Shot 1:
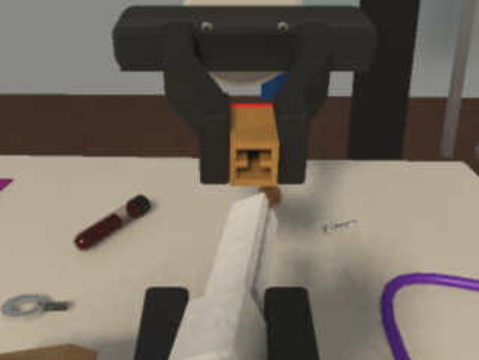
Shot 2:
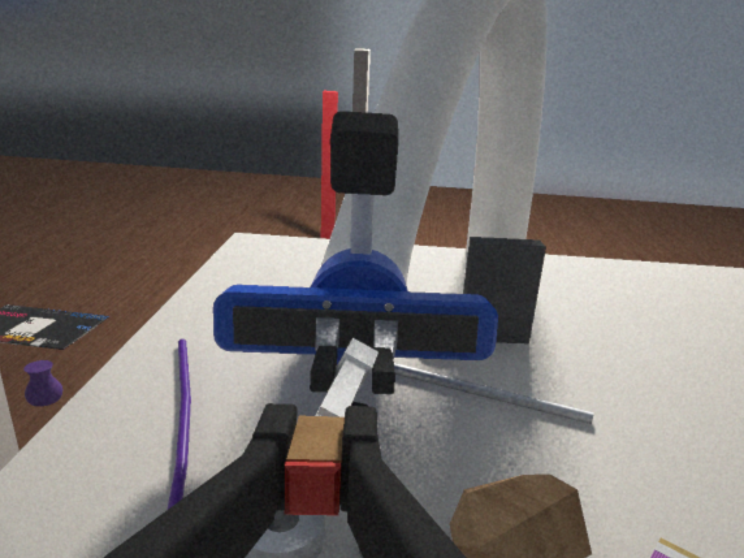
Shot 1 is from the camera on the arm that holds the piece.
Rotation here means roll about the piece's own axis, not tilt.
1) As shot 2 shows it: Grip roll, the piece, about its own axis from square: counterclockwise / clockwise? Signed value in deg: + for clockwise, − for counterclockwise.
26

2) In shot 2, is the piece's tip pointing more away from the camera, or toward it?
toward
